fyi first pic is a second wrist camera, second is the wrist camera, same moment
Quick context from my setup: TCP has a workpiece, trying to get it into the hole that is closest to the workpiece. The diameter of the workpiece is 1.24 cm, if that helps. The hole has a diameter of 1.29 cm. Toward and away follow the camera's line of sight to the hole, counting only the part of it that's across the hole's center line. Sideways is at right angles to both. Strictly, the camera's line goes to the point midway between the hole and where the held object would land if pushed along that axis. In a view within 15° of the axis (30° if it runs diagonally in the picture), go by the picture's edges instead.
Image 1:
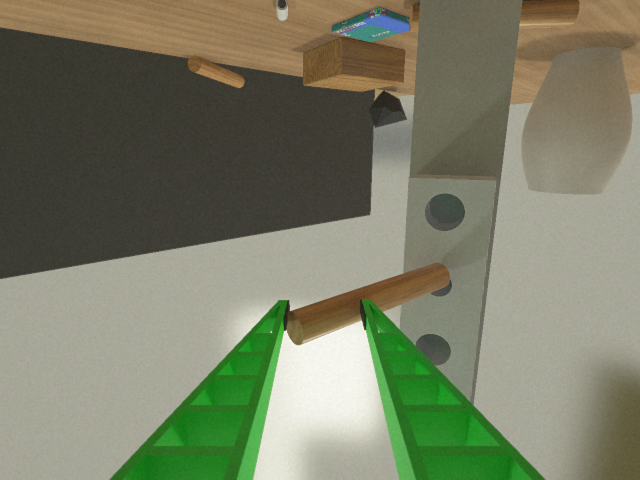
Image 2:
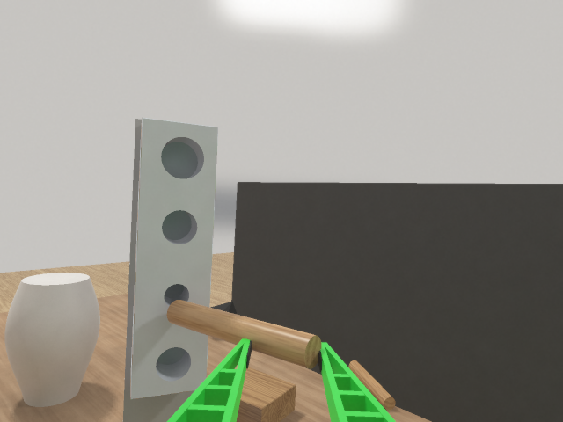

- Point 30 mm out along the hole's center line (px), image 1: [431, 307]
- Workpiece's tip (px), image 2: [177, 311]
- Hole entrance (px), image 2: [176, 296]
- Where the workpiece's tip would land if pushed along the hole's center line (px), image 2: [175, 308]
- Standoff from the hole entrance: 5.5 mm
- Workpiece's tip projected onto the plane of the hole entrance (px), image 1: [439, 271]
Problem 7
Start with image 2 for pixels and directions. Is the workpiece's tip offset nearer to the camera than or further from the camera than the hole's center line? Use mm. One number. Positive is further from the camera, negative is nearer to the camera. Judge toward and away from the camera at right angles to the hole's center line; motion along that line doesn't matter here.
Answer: 6.1
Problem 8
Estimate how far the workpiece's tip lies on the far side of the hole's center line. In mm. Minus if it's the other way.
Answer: 6.1
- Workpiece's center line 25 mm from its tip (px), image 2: [210, 321]
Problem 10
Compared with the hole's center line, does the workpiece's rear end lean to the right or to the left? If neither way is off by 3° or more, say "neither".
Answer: Right
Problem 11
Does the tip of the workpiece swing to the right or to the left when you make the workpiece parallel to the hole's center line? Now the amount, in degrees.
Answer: 29.1° right
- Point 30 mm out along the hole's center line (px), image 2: [184, 312]
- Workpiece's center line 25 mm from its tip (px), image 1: [403, 288]
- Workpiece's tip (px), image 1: [438, 275]
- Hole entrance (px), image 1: [438, 284]
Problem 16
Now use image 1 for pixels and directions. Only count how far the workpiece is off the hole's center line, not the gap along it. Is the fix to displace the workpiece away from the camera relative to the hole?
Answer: Yes
